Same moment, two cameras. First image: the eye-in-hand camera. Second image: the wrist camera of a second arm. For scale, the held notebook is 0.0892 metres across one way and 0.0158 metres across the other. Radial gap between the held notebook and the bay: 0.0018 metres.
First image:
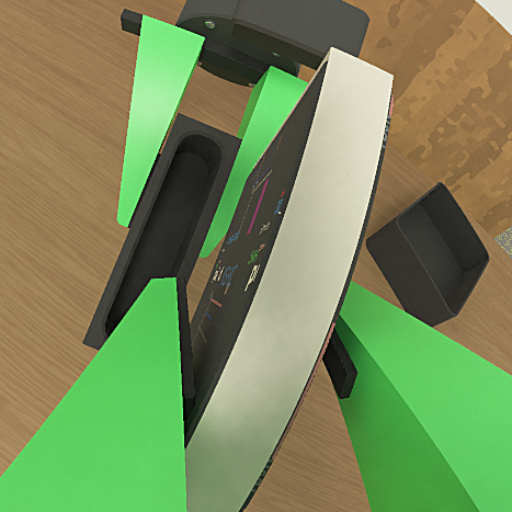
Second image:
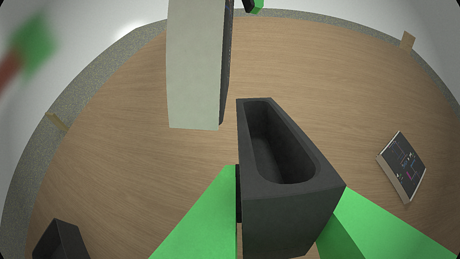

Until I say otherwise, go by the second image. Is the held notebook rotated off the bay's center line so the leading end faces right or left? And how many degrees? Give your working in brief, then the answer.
Leading end at (212, 93)
30 mm back along its center line: (214, 36)
If it were straight, that would be at (207, 37)
The difference has a component of 7.1 px right
At about 1.99 px/mm, that's 7.1 / 1.99 = 3.6 mm
Its rear end leans asin(3.6 / 30) = 7° that way, so its leading end points left
Answer: Left, 7°
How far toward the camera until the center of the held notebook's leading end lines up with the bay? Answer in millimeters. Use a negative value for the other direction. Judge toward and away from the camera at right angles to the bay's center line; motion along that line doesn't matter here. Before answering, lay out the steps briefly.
Leading end at (212, 93), bay at (265, 119)
Gap along the axis ≈ 13.8 mm
Pushed straight in, it lands at (214, 118)
Its miss has a component of 3.7 px away from the camera
Scale that way ≈ 0.65 px/mm
Offset = 3.7 / 0.65 = 5.7 mm
Answer: 5.7
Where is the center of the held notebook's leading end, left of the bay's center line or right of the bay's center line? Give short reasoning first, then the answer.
Leading end at (212, 93), bay at (265, 119)
Gap along the axis ≈ 13.8 mm
Pushed straight in, it lands at (214, 118)
Its miss has a component of 51.3 px left
Scale that way ≈ 1.88 px/mm
Offset = 51.3 / 1.88 = 27.3 mm
Answer: Left
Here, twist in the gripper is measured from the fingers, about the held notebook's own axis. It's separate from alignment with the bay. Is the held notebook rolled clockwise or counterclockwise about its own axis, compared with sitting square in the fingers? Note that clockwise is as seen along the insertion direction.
Clockwise
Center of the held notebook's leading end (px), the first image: (230, 282)
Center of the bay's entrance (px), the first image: (165, 240)
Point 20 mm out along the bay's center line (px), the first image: (170, 238)
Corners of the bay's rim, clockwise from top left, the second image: (242, 99), (266, 98), (325, 175), (260, 183)
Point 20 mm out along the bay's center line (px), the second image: (265, 81)
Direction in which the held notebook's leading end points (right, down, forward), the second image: [-0.06, 0.91, 0.42]
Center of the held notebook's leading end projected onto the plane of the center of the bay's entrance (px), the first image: (221, 279)
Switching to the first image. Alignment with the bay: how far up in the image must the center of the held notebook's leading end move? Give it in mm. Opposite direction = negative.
16.1
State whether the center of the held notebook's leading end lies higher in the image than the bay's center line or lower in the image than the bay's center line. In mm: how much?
Lower, 16.1 mm
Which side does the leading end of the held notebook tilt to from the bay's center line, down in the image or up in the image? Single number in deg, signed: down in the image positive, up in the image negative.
4
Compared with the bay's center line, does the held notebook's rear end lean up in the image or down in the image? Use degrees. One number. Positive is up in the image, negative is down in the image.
4
